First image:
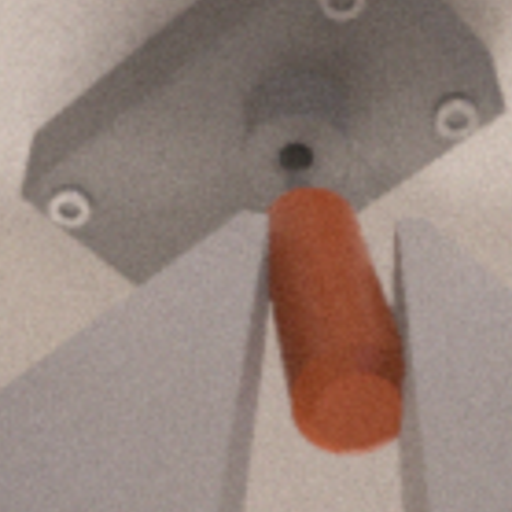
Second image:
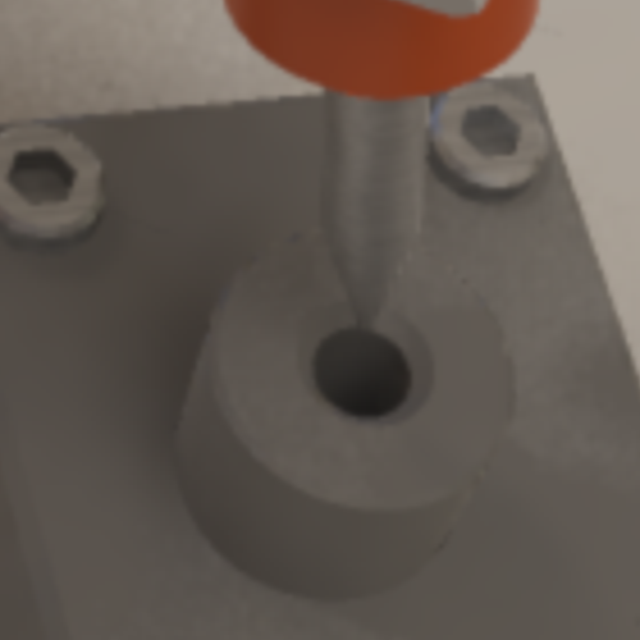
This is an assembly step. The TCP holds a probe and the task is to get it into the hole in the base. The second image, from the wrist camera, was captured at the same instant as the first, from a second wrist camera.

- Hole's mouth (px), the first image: (296, 161)
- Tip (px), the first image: (292, 174)
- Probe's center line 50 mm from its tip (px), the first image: (342, 357)
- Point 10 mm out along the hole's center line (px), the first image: (298, 205)
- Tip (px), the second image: (365, 325)
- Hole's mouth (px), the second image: (366, 362)
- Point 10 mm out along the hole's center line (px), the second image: (417, 250)
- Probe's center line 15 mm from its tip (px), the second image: (376, 77)
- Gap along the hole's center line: 3.8 mm
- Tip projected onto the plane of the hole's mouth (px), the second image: (348, 366)
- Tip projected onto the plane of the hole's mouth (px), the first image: (291, 157)

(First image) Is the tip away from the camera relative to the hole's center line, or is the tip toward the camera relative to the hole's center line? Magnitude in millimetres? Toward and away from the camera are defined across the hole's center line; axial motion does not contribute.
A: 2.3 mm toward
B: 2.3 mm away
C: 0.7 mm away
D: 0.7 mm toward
D

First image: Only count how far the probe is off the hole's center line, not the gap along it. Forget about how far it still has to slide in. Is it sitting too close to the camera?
Yes

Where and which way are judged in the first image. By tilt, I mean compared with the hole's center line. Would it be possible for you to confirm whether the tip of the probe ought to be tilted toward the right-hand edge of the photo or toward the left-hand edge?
It ought to be tilted toward the right-hand edge.

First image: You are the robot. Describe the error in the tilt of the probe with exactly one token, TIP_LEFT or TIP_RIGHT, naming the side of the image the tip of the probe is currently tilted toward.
TIP_LEFT

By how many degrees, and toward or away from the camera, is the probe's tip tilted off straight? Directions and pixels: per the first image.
14 degrees, away from the camera.

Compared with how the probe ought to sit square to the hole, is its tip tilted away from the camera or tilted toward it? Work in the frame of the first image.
Away from the camera

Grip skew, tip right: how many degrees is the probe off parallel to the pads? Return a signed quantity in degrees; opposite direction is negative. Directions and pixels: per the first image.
-8

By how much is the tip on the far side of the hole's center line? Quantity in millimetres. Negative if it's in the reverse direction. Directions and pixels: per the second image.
-0.6

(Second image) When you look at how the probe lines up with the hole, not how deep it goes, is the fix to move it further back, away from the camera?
Yes
